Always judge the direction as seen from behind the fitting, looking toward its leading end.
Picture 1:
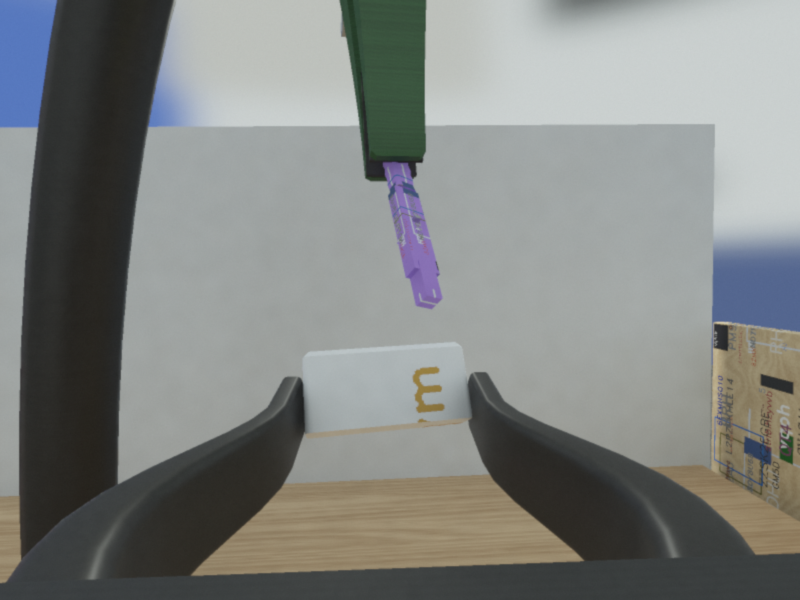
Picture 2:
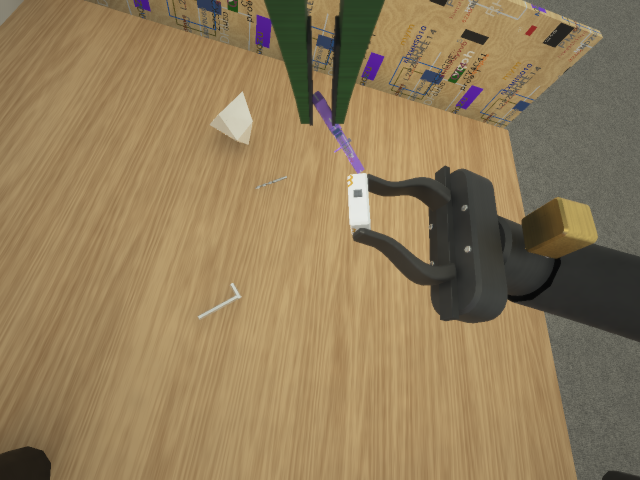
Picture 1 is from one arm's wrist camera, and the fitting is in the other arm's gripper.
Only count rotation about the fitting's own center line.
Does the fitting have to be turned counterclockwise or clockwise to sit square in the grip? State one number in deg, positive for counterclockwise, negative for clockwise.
-26
